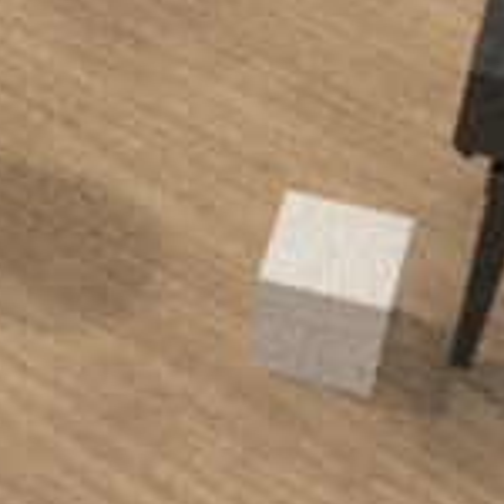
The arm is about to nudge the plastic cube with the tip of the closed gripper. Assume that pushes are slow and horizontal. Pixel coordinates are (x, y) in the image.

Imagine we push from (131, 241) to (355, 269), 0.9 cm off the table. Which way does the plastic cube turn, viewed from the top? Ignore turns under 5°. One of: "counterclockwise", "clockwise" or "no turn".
clockwise

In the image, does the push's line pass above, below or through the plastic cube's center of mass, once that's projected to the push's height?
Above it

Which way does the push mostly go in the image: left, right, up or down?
right
